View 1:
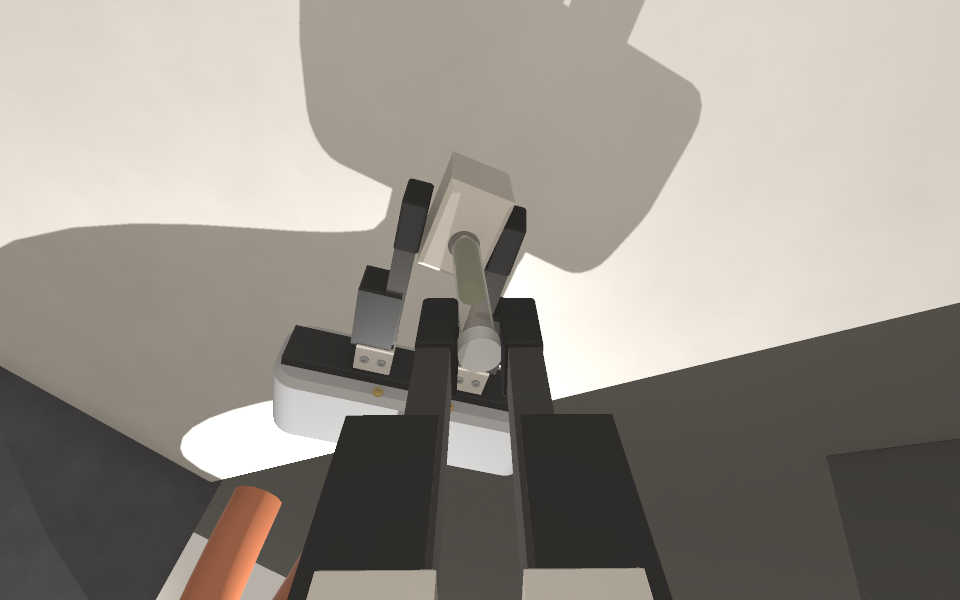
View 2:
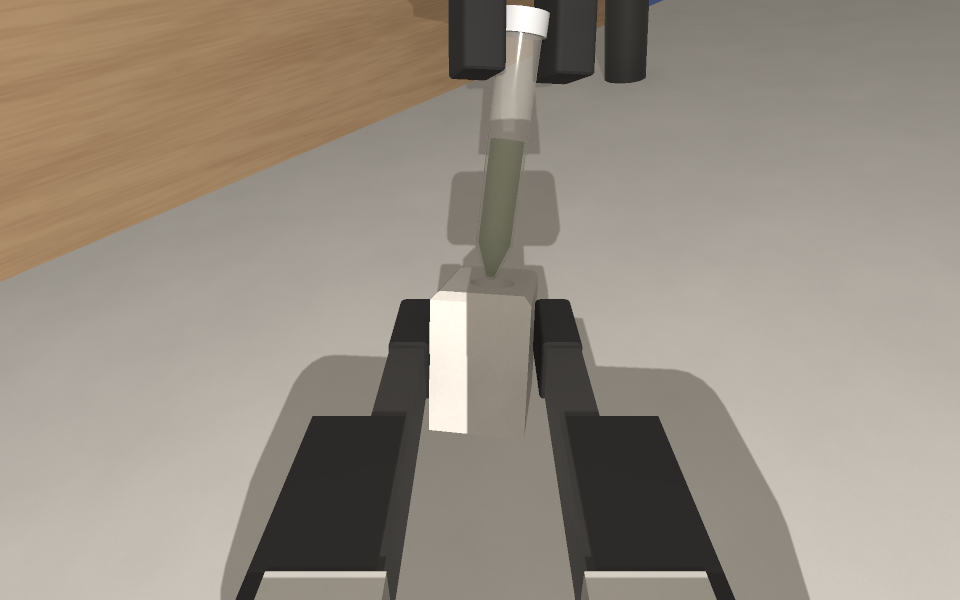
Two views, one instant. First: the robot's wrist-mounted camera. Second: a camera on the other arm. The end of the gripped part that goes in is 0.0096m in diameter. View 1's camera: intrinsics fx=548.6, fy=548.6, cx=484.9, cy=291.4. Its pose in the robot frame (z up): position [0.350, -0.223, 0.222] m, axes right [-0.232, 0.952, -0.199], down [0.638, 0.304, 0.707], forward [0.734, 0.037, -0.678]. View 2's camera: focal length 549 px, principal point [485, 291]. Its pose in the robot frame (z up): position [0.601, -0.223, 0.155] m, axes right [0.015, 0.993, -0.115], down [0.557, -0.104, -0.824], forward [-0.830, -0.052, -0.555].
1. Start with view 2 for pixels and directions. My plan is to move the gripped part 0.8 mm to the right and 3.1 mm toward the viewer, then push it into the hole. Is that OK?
Not yet. Tilt the gripped part's back end 5 degrees to the left and 4 degrees away from the viewer, pivoting on its tip. Then make that move, and guide it straight in.
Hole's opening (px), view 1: [464, 245]
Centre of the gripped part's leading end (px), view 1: [464, 237]
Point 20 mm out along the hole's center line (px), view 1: [463, 271]
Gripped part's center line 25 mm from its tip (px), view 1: [469, 276]
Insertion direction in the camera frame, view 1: [-0.03, -0.49, 0.87]
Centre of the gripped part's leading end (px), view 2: [489, 278]
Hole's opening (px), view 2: [492, 282]
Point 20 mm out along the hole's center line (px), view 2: [495, 203]
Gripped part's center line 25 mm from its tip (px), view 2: [502, 181]
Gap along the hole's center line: 0.3 mm
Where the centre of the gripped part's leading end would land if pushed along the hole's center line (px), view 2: [489, 279]
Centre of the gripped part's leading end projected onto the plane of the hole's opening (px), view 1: [464, 237]
